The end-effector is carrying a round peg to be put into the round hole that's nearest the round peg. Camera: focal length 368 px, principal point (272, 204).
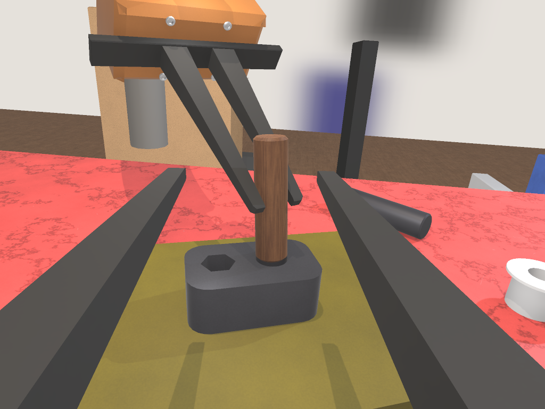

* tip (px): (271, 256)
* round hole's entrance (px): (271, 257)
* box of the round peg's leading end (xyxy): [258, 250, 284, 262]
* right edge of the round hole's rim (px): (287, 258)
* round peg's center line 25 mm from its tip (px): (271, 208)
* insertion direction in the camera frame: [-0.05, 0.92, 0.38]
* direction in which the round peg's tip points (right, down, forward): [0.01, 0.95, 0.31]
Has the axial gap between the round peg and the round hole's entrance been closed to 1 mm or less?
yes
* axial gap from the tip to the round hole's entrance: 0.8 mm
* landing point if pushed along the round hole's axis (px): (271, 257)
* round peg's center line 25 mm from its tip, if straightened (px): (274, 210)
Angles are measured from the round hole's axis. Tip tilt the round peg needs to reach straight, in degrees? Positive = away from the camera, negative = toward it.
+5°
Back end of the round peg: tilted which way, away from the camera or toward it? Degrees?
Away from the camera, 5°
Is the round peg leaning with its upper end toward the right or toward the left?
Its upper end is leaning toward the left.
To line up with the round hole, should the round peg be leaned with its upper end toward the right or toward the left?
Its upper end should be leaned toward the right.
